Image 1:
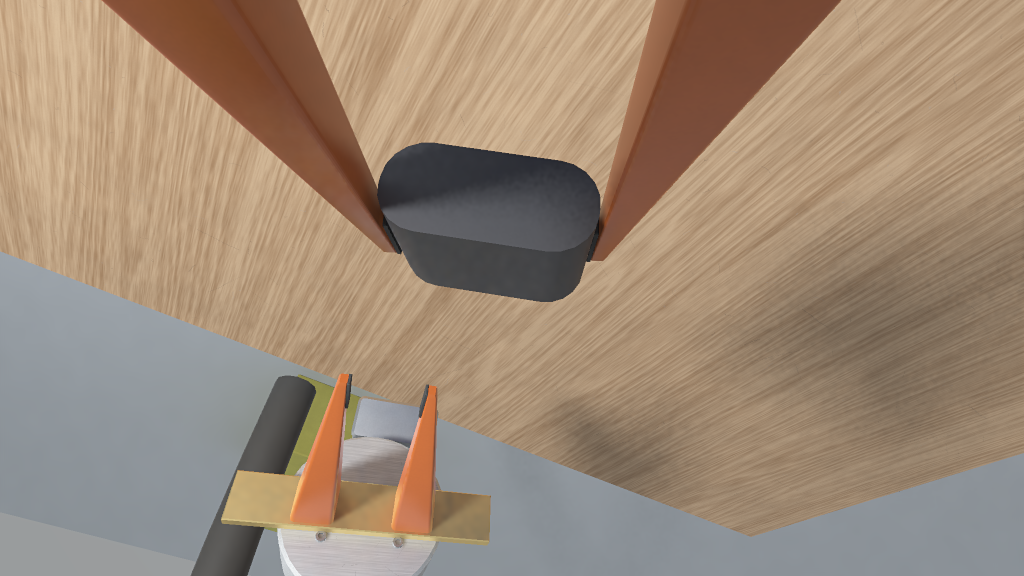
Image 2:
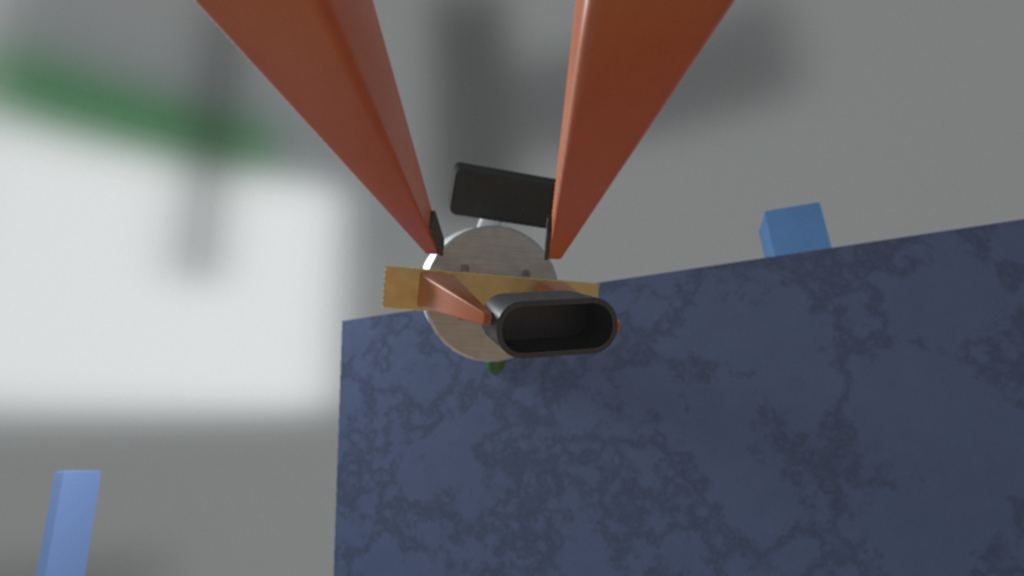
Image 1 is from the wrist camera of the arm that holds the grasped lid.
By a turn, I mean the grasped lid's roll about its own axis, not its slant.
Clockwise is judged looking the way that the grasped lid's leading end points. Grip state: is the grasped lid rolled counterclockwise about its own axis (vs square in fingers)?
no

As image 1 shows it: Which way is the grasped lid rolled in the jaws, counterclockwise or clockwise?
clockwise
